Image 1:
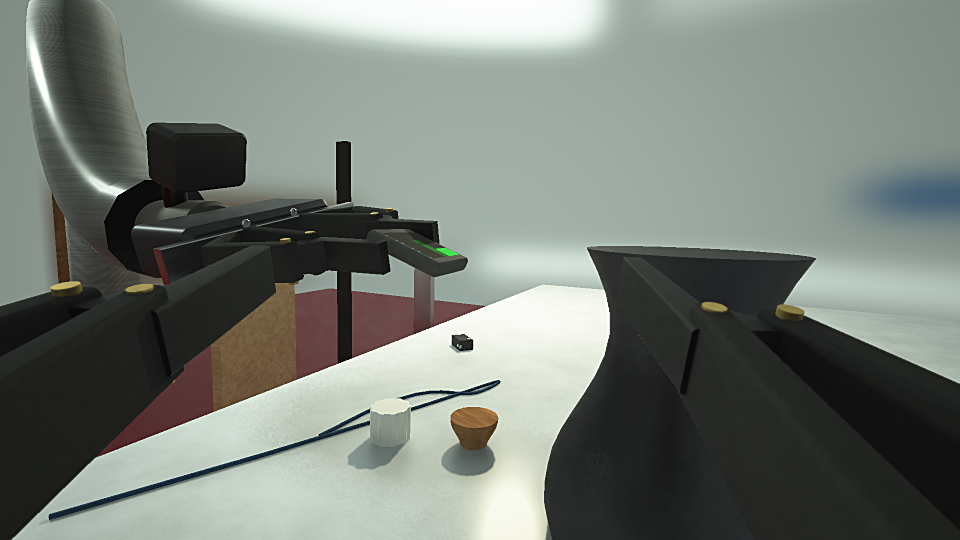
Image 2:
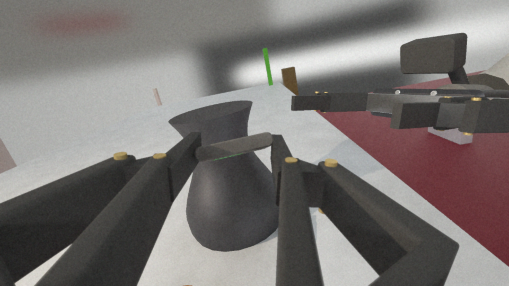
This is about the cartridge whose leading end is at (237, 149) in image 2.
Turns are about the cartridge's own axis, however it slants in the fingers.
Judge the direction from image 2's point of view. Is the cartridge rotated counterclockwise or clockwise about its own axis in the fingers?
counterclockwise

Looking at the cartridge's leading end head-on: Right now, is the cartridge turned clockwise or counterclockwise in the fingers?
clockwise

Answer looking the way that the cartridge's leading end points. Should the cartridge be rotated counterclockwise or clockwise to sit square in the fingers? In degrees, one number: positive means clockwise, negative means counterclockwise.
14.6
